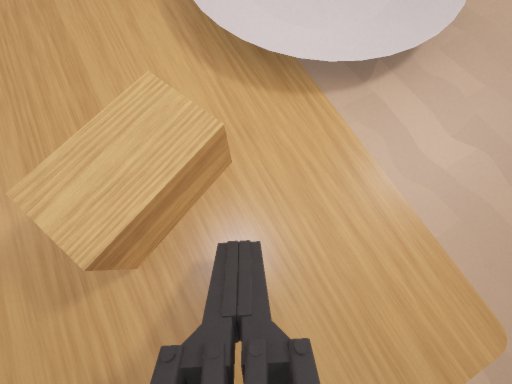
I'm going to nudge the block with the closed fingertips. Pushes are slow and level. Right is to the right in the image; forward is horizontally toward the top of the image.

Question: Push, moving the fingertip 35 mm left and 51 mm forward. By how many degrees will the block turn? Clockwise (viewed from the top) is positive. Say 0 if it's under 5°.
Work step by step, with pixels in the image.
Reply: The push goes from [240, 254] to [185, 168].
In the image, it goes mostly up.
The center of mass is at [142, 174]. Projected to the push's height, it's at [152, 182].
The push's line passes right of the center of mass.
Pushing up, right of the center of mass, turns it counterclockwise.
Answer: -21

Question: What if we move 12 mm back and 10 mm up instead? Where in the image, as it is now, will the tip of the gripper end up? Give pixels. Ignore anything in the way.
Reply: [238, 280]

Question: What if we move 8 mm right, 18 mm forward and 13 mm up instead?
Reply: [254, 217]
